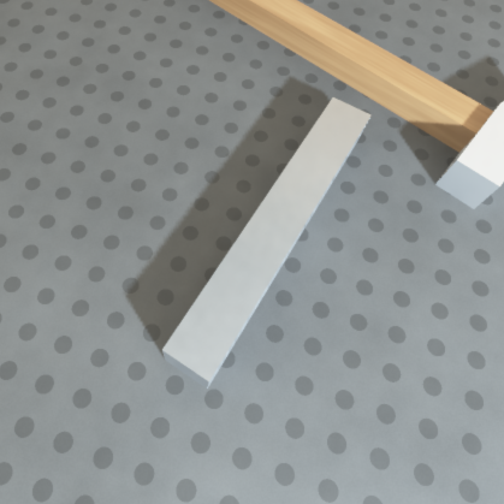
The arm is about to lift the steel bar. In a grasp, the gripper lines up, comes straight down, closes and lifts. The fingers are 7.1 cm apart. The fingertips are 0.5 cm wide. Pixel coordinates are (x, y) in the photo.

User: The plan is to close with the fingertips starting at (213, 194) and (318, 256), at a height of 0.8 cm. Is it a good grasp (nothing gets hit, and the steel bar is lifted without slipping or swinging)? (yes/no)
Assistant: yes
